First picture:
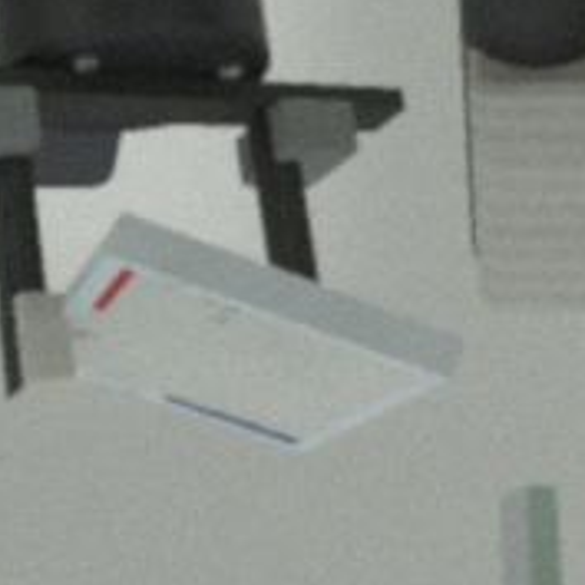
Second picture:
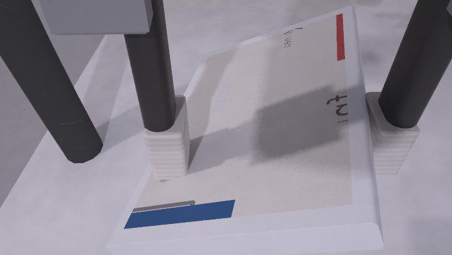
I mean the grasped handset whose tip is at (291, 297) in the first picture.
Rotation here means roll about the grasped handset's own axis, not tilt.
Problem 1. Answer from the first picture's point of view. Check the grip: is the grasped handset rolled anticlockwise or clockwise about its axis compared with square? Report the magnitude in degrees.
24 degrees clockwise
